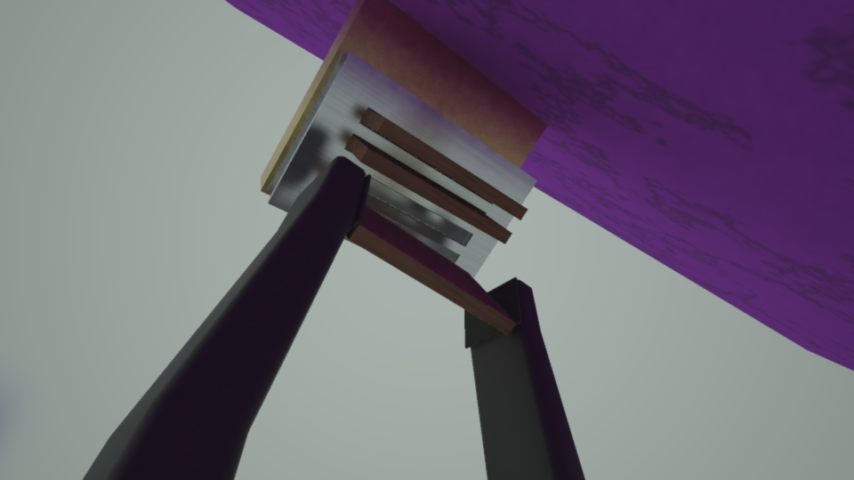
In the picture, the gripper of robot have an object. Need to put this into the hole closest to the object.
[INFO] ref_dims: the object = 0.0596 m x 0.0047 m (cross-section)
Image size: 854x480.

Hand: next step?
Roll the object 6° counterclockwise, as seen from its tail end. Move the object 0.0013 m down in the image. Then slide it straight in.
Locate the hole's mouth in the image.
[393, 229]
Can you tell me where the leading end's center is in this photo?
[403, 237]
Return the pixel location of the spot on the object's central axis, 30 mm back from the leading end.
[432, 274]
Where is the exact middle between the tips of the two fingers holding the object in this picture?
[424, 249]
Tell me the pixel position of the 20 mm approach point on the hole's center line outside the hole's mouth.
[409, 249]
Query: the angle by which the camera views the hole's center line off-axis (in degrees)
25°
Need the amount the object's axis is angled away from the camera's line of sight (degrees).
27°
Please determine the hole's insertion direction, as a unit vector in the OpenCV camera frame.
[-0.32, -0.35, 0.88]
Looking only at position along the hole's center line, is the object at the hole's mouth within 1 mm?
No
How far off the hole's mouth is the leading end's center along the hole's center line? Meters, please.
0.0123 m
